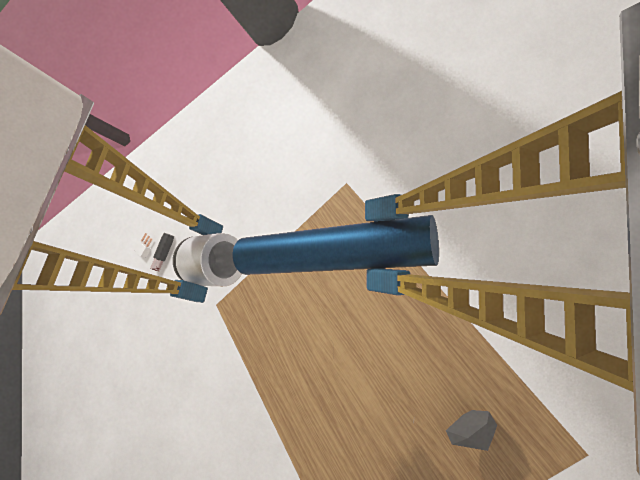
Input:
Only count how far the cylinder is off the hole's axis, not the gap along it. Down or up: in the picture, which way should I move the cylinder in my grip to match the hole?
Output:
down
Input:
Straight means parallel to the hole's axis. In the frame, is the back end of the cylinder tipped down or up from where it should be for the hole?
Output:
up
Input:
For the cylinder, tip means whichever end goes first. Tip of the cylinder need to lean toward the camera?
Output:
No
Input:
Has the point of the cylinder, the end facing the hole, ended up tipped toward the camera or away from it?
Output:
Toward the camera
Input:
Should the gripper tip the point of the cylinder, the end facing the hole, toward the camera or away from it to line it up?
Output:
Away from it
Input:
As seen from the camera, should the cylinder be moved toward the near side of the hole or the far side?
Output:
near
